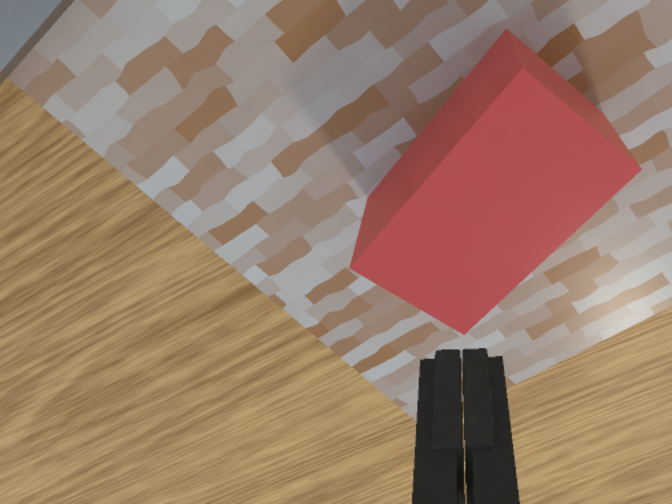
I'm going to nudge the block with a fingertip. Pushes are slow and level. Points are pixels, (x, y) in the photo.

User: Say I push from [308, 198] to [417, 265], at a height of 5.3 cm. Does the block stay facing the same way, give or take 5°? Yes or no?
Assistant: No
